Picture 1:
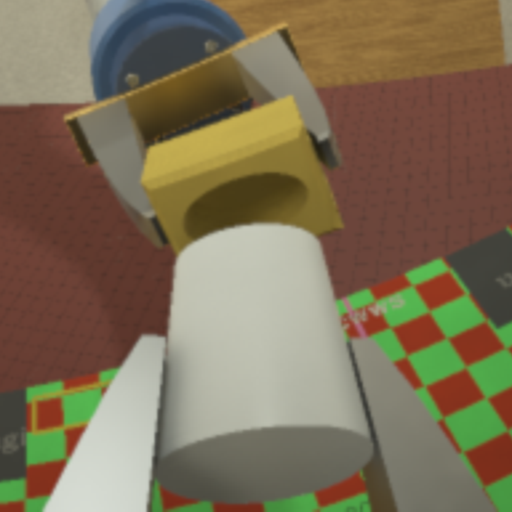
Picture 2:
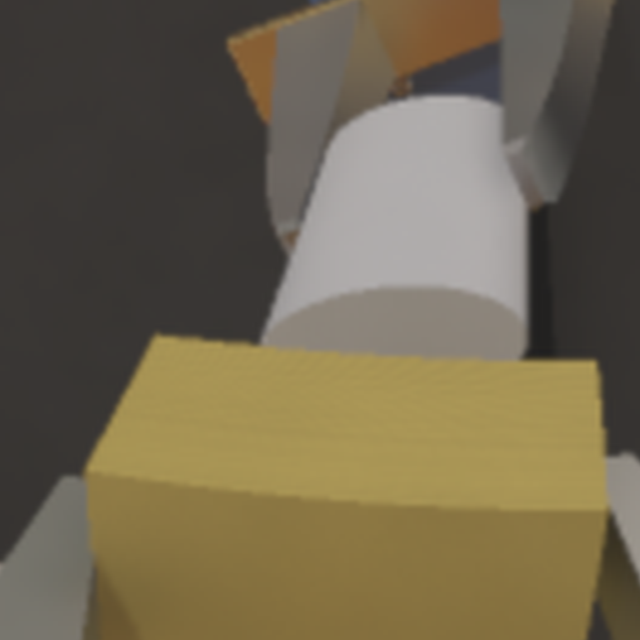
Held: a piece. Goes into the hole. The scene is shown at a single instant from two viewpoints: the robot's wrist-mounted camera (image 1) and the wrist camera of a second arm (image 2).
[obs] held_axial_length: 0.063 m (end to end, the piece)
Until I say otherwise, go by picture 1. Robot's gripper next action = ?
Roll the piece 12° counterclockwise, as seen from its rear end. Then slide it straight in.
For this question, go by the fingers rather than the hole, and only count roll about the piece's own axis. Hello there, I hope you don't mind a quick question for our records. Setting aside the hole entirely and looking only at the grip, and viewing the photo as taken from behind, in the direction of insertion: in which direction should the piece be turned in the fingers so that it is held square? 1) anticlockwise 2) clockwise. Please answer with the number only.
2
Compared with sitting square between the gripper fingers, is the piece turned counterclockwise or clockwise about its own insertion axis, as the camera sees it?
Counterclockwise
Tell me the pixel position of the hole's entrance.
[245, 210]
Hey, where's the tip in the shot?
[248, 259]
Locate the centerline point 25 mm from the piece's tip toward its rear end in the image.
[253, 325]
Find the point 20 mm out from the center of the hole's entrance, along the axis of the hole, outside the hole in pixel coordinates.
[248, 250]
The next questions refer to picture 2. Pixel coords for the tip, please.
[390, 350]
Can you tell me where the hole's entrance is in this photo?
[366, 467]
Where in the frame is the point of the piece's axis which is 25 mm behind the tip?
[407, 255]
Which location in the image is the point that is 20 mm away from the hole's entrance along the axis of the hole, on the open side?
[386, 368]
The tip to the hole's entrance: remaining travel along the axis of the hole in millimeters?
24.2 mm
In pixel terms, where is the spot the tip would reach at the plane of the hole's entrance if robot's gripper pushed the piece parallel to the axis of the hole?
[368, 468]
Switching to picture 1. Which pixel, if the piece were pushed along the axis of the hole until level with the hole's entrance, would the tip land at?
[244, 210]
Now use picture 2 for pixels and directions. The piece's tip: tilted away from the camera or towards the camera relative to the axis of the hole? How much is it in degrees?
0°
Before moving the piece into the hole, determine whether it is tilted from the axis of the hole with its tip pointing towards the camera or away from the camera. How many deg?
0°
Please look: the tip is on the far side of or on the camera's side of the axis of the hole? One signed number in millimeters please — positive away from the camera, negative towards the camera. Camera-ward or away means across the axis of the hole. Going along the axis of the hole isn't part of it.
0.0
